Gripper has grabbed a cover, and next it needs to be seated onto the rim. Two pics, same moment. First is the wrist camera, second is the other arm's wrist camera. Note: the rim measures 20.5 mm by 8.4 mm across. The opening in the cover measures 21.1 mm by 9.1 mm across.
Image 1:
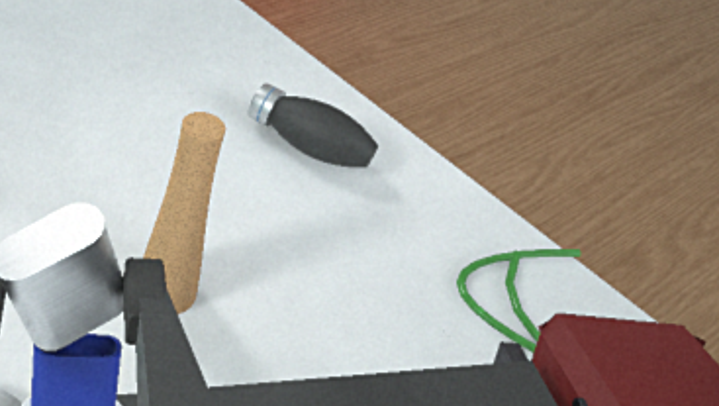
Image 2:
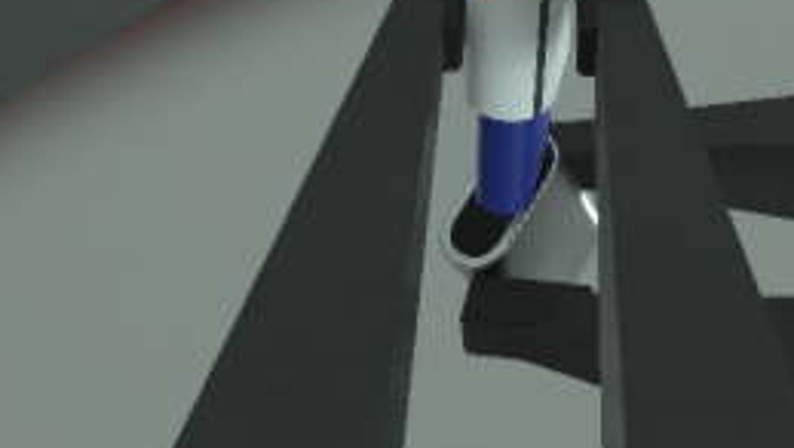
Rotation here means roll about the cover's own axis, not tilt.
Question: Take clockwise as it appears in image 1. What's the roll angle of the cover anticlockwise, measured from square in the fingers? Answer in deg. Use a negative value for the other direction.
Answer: 26.8

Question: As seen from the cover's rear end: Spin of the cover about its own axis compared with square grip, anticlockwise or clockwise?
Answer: anticlockwise

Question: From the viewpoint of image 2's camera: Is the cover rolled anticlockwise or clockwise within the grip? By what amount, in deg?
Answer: clockwise, 26.8 degrees
